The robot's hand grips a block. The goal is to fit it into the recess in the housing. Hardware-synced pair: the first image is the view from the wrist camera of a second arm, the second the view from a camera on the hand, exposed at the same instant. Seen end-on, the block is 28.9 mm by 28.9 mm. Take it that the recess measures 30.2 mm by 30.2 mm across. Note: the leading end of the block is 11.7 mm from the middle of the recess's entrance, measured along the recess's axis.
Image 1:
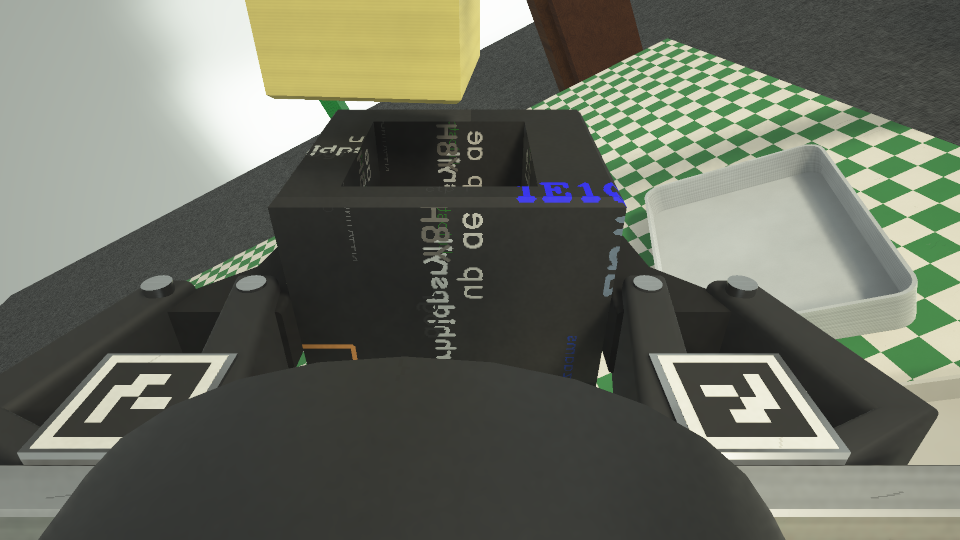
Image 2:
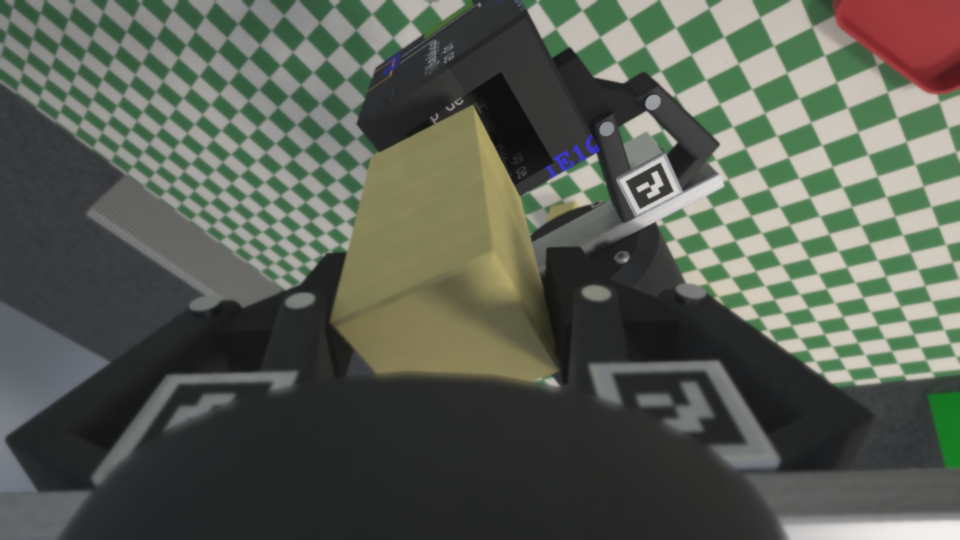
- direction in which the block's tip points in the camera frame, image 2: [-0.06, -0.59, 0.80]
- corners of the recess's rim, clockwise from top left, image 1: [373, 121], [524, 121], [537, 186], [340, 186]
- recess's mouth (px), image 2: [481, 148]
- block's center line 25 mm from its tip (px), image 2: [449, 226]
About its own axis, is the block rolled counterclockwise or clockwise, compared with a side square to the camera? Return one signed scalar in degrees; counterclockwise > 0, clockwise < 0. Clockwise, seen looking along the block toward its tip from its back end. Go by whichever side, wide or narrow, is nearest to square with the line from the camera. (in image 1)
-15
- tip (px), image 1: [386, 77]
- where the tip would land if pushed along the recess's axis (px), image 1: [392, 144]
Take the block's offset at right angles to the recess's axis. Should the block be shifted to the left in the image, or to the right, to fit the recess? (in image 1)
It should be shifted to the right.
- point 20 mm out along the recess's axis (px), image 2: [486, 181]
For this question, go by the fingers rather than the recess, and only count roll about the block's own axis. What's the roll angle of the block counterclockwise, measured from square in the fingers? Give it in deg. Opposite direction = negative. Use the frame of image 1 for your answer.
+25
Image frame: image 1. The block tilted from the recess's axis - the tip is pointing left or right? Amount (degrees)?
0 degrees
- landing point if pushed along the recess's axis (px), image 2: [447, 158]
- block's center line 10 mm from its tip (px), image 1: [380, 11]
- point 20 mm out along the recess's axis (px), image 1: [440, 26]
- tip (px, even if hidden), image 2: [448, 177]
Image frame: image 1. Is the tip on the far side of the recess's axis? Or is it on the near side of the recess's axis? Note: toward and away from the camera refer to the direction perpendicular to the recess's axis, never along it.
far side
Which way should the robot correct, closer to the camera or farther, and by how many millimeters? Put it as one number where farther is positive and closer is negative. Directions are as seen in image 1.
-3.8 mm
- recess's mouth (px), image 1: [444, 149]
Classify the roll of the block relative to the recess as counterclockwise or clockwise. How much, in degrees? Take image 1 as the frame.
clockwise, 5 degrees
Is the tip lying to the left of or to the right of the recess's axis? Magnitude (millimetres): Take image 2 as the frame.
left, 9.7 mm
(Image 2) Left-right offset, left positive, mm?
9.7 mm
